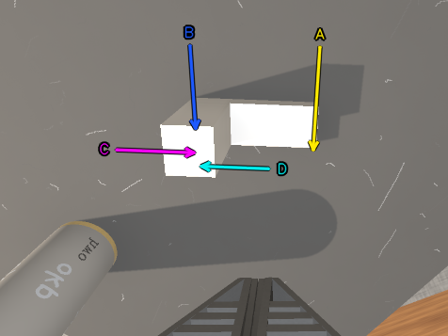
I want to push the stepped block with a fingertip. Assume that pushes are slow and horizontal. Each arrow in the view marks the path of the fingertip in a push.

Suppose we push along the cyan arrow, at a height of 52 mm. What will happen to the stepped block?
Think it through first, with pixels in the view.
The push goes from (268, 168) to (201, 166).
In the view, it goes mostly left.
The center of mass is at (225, 130). Projected to the push's height, it's at (216, 144).
The push's line passes below the center of mass.
Pushing left, below the center of mass, turns it clockwise.
Answer: It slides, and turns clockwise by about 25° (seen from above).
